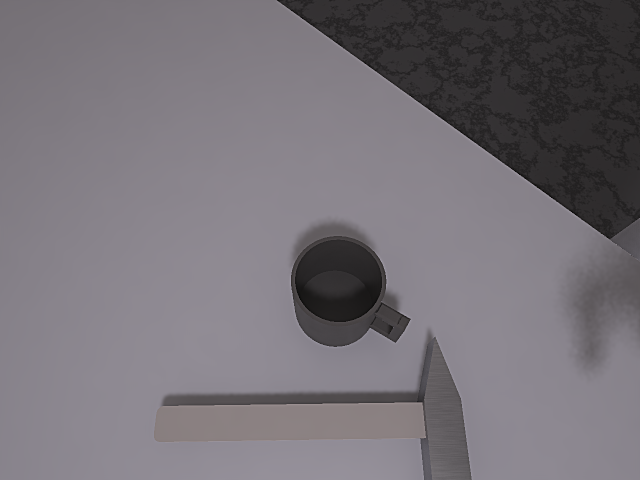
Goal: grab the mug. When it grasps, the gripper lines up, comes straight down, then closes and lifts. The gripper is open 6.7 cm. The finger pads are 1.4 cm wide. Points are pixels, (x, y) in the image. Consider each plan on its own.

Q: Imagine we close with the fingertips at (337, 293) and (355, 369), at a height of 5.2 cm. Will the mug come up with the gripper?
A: Yes.

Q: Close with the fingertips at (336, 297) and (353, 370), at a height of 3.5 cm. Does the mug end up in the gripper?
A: Yes.

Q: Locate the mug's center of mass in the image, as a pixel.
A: (341, 299)

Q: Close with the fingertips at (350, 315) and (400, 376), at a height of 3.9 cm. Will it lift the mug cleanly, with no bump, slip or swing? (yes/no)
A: yes

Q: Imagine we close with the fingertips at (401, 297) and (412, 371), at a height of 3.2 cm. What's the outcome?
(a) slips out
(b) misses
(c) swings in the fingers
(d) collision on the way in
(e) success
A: a

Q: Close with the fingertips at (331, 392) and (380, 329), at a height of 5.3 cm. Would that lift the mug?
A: No
